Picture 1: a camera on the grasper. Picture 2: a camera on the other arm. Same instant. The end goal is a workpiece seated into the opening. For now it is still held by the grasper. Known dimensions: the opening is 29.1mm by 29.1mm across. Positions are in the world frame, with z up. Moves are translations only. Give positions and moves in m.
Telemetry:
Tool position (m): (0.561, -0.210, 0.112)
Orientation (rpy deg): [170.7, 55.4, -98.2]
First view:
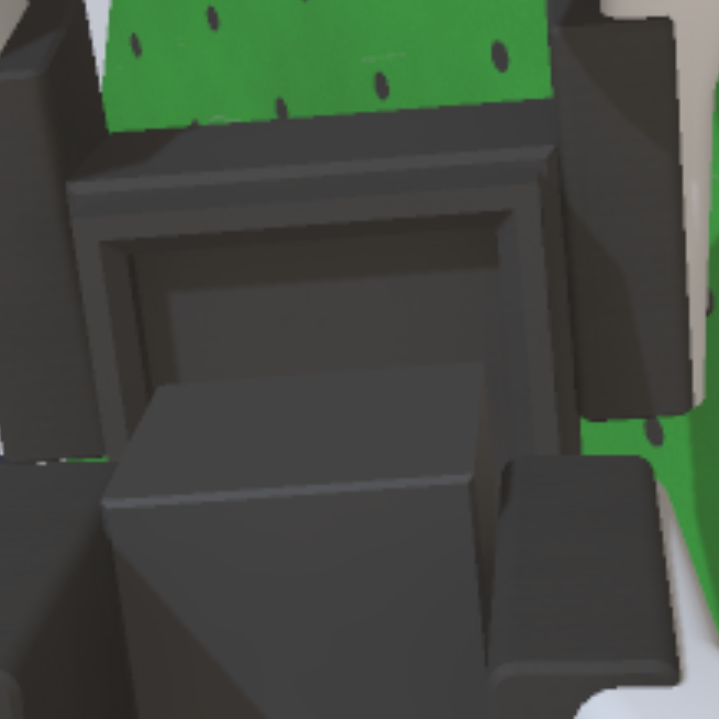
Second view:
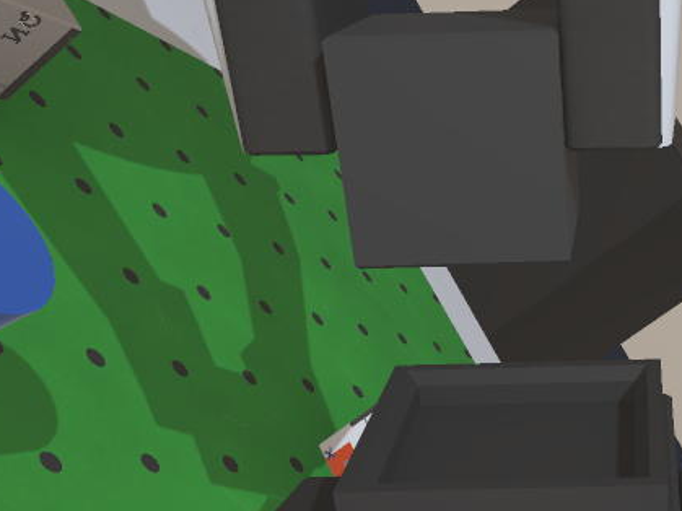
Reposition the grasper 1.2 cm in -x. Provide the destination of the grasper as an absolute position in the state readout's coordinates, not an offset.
(0.549, -0.210, 0.112)
